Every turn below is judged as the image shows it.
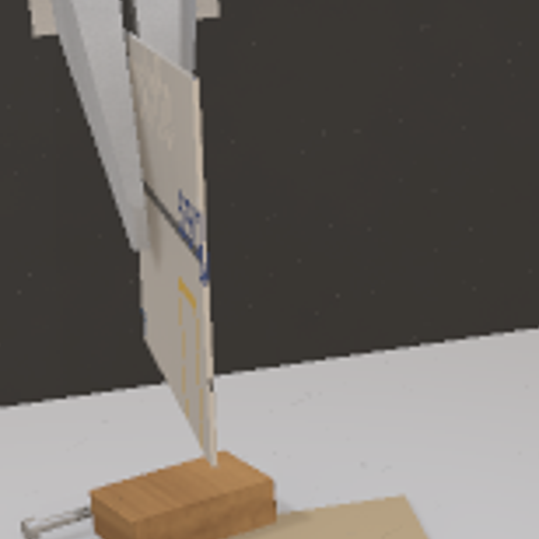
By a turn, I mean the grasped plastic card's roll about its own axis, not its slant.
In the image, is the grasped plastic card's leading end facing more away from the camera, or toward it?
toward
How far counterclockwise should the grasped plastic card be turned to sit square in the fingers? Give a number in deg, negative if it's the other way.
3
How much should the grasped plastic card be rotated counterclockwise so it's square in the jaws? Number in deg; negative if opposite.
3
